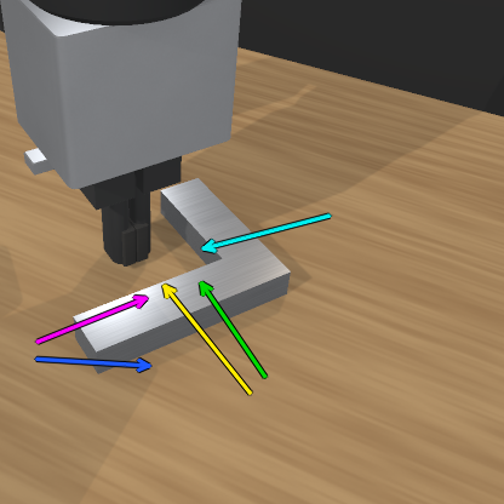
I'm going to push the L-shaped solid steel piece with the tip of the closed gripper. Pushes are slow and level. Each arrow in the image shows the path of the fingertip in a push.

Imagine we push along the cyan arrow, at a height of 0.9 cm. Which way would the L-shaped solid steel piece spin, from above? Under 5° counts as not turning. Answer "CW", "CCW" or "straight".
CCW

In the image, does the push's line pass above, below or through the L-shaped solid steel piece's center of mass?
Above it

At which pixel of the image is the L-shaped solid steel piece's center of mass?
(194, 273)

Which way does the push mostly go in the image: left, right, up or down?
left

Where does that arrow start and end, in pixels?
From (328, 215) to (204, 248)
